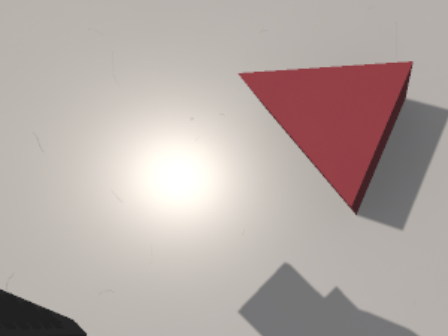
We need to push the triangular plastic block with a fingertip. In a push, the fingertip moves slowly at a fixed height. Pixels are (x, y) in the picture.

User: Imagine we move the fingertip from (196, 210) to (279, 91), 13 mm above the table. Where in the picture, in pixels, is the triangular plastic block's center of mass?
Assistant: (338, 127)

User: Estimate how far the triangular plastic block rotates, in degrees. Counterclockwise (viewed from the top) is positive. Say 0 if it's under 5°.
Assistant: -40
